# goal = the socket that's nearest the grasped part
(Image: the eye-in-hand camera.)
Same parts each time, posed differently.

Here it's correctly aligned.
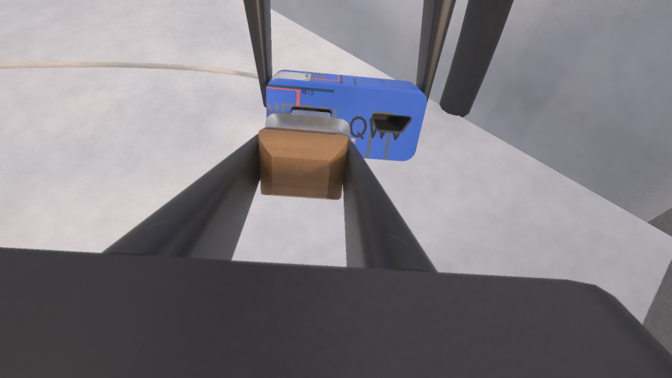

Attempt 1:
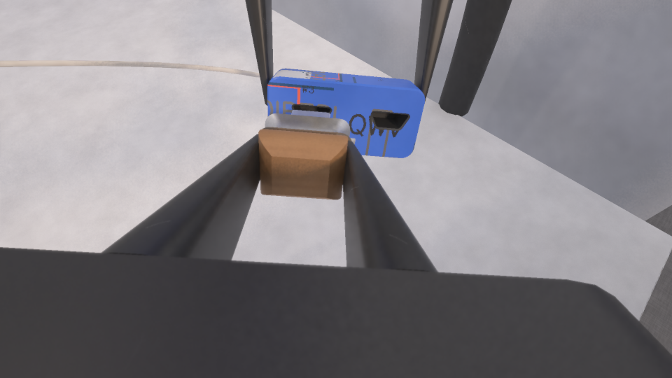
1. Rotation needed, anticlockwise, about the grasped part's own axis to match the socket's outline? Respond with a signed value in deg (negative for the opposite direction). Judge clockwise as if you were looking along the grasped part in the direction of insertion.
0
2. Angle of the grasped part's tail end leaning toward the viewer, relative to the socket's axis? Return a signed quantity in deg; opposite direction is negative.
0
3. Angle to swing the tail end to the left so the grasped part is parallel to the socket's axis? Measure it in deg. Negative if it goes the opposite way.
0
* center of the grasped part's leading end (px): x=310, y=118
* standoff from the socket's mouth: 6.3 mm

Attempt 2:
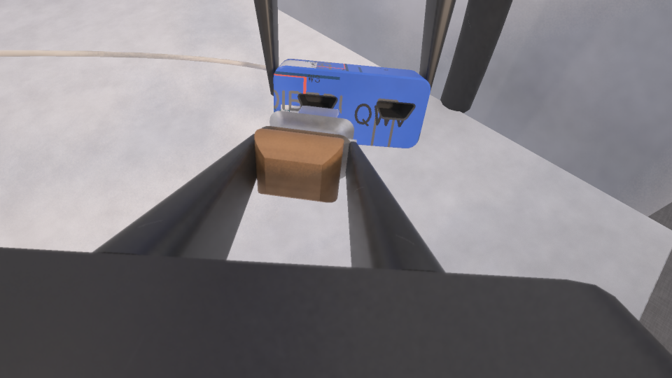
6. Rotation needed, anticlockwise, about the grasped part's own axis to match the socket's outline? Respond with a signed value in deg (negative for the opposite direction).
0
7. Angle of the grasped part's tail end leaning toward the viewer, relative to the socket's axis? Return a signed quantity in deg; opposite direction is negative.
-3
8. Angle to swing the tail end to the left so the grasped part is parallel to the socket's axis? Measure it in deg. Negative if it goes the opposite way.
-6
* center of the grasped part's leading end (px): x=320, y=114
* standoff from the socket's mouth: 10.4 mm
